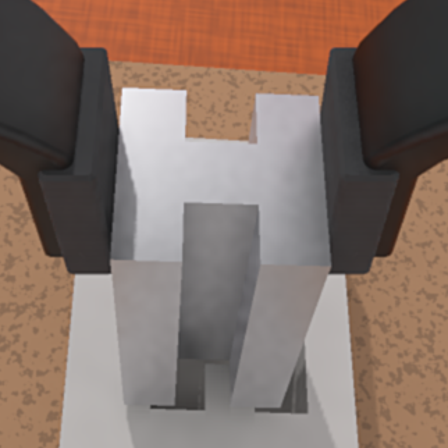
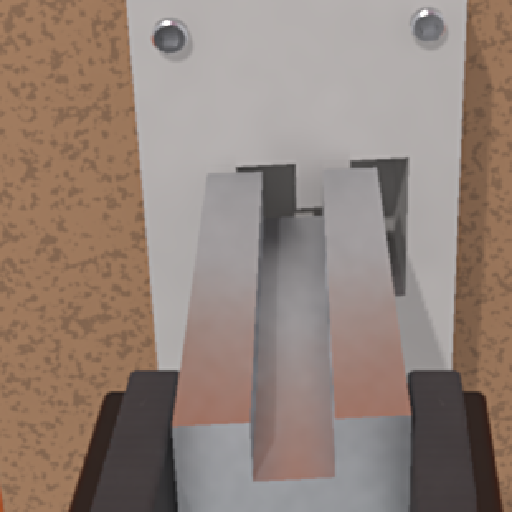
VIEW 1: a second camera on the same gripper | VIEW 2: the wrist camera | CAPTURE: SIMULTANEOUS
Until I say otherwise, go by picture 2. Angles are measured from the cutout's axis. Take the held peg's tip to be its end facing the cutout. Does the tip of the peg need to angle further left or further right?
Further left
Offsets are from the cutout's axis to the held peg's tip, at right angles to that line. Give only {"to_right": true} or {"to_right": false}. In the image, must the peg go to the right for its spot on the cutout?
{"to_right": true}
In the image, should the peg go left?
No
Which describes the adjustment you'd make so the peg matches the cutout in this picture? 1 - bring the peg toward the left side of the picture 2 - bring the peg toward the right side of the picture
2
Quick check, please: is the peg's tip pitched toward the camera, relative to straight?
No
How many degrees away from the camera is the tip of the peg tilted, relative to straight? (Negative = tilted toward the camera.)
2°
